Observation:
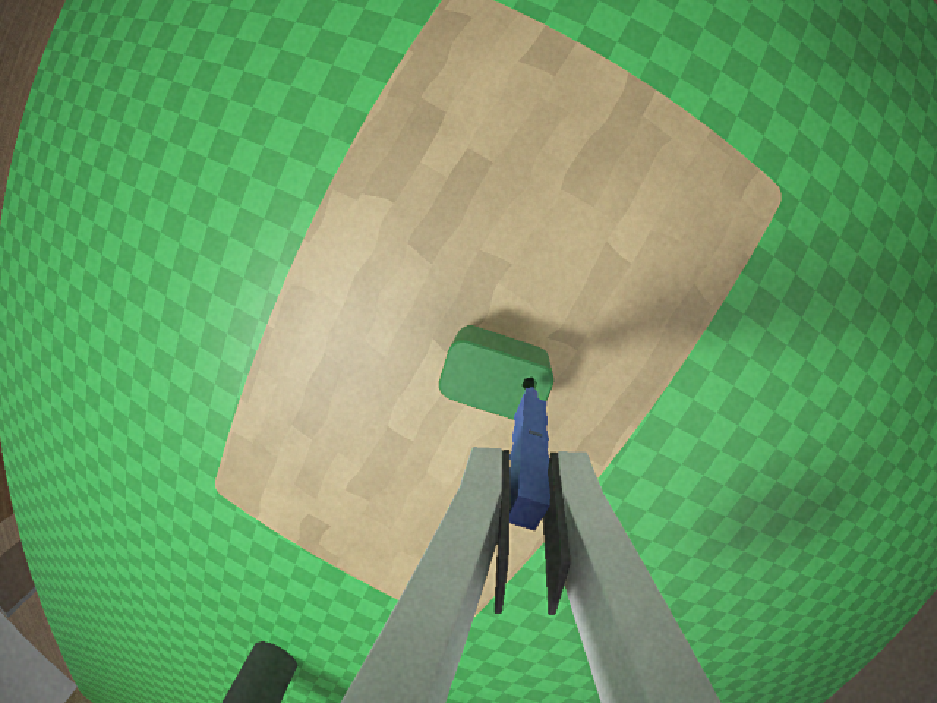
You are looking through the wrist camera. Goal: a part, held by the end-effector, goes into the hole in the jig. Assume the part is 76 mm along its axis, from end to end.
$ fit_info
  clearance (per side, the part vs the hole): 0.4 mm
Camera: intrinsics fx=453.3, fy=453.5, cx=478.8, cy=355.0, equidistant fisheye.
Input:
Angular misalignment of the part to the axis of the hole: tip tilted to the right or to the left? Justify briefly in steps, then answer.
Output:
Tip at (530, 393)
50 mm back along its center line: (529, 460)
If it were straight, that would be at (535, 450)
The difference has a component of 6.7 px to the left
At about 3.25 px/mm, that's 6.7 / 3.25 = 2.1 mm
Its back end leans asin(2.1 / 50) = 2° that way, so its tip points to the right
Answer: Right
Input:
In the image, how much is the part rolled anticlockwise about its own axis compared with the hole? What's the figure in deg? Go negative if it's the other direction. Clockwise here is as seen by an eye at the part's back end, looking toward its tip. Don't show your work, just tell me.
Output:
-1
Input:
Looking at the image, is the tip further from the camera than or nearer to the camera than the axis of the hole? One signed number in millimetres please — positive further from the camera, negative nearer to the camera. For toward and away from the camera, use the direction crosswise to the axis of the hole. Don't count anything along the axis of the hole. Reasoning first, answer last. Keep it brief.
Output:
Tip at (530, 393), hole at (529, 384)
Gap along the axis ≈ 10.9 mm
Pushed straight in, it lands at (530, 384)
Its miss has a component of 0.2 px further from the camera
Scale that way ≈ 2.19 px/mm
Offset = 0.2 / 2.19 = 0.1 mm
Answer: +0.1
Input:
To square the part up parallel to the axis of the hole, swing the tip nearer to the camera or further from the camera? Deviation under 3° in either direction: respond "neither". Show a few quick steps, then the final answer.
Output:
Tip at (530, 393)
50 mm back along its center line: (529, 460)
If it were straight, that would be at (535, 450)
The difference has a component of 9.3 px further from the camera
At about 2.84 px/mm, that's 9.3 / 2.84 = 3.3 mm
Its back end leans asin(3.3 / 50) = 4° that way, so its tip points nearer to the camera
Answer: Further
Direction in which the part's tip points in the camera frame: [0.11, -0.34, 0.93]
